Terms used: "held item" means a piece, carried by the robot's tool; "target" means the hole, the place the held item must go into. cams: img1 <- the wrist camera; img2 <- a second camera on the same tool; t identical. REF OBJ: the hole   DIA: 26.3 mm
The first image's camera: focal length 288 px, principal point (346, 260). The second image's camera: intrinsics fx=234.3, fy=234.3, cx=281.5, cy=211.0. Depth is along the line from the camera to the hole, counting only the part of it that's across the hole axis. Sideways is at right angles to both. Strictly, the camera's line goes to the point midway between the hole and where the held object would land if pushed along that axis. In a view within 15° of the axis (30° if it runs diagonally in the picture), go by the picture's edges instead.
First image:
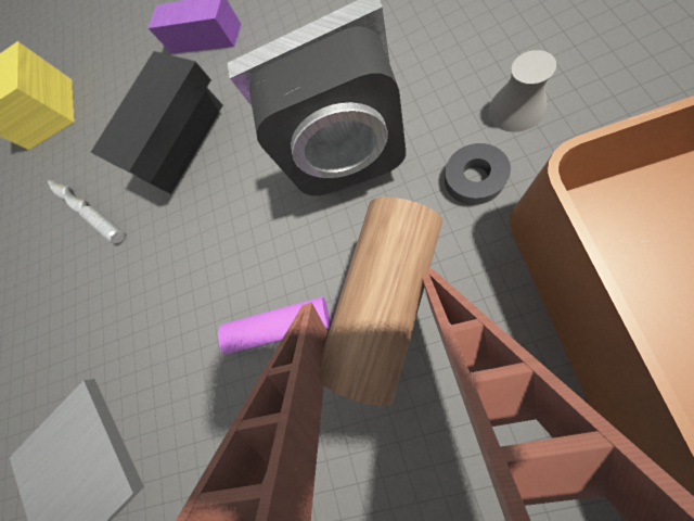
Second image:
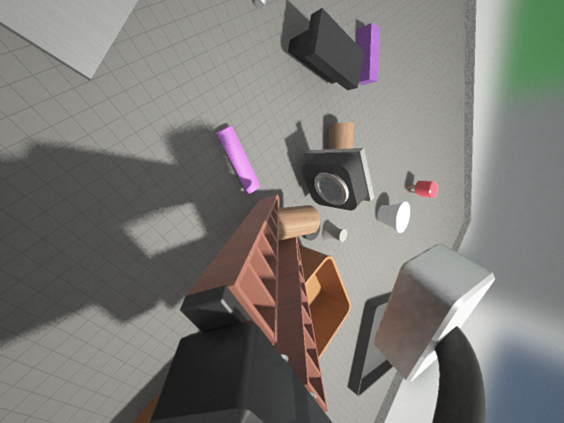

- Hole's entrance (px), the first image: (340, 149)
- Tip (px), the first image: (404, 213)
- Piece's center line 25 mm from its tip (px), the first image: (384, 282)
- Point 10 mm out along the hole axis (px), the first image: (347, 172)
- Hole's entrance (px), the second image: (329, 189)
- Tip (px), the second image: (309, 219)
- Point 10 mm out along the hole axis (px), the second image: (323, 195)
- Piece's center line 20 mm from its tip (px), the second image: (292, 221)
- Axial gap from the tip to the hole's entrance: 0.0277 m
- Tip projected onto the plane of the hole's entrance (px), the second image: (326, 201)
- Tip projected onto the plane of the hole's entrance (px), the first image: (384, 148)

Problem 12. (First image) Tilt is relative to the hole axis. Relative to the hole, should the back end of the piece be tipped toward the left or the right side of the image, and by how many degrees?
Toward the right side, 32 degrees

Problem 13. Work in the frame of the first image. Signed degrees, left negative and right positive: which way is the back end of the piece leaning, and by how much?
-32°

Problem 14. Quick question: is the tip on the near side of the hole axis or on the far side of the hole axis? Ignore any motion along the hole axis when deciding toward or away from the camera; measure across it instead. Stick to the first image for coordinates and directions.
Far side

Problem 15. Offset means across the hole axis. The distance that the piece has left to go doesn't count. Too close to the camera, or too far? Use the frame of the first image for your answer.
Too far.

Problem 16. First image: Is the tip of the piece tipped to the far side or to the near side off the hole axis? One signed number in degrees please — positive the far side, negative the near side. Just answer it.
-3

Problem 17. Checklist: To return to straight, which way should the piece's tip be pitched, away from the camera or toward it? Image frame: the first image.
The tip should be pitched 3° away from the camera.

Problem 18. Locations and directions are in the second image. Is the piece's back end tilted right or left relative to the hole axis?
Left

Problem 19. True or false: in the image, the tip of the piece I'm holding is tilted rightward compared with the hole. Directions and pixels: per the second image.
True
